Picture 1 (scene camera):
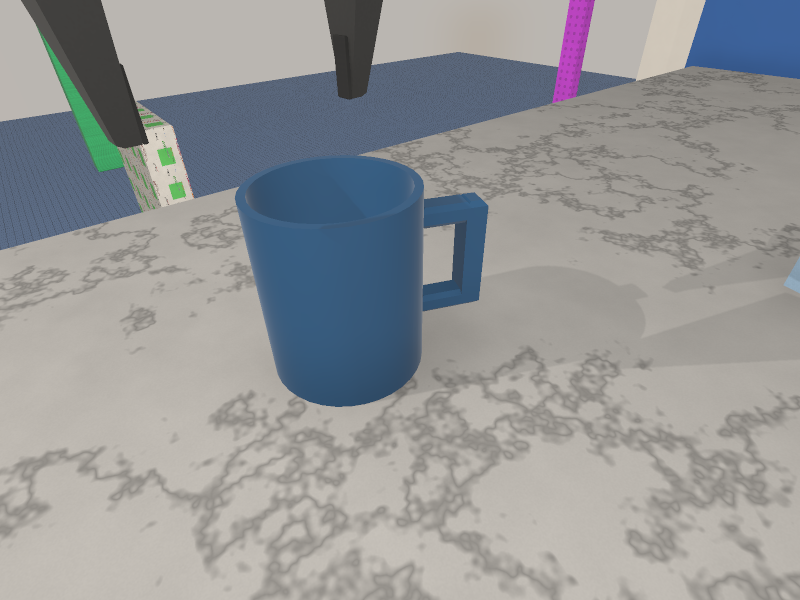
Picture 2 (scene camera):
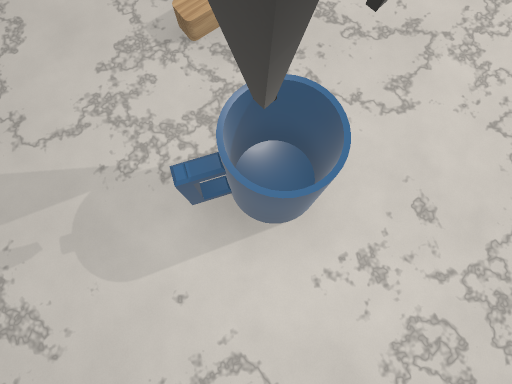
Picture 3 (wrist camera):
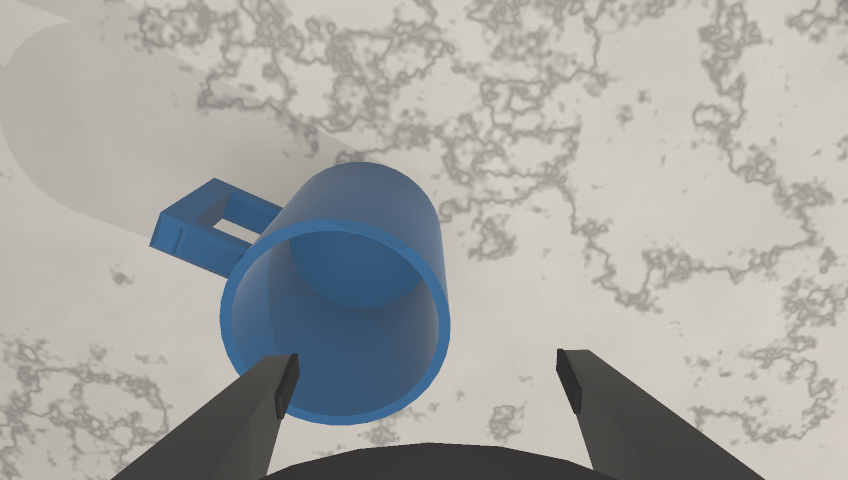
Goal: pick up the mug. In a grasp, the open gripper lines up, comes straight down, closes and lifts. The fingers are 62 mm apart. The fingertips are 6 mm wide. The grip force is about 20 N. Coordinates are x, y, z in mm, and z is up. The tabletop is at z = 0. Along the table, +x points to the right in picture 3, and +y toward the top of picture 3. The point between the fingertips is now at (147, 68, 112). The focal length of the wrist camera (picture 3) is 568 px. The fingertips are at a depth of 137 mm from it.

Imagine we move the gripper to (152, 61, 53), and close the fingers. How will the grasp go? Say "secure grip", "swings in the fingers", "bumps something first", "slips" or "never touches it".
secure grip

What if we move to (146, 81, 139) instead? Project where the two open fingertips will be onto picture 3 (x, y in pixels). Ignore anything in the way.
(258, 380) and (588, 374)

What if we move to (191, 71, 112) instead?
(480, 353) and (739, 348)

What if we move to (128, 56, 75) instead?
(262, 334) and (463, 330)

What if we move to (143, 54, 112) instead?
(288, 414) and (537, 409)

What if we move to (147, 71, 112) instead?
(298, 352) and (557, 348)

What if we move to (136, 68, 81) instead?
(281, 308) and (493, 304)

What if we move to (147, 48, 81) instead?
(324, 367) and (528, 364)
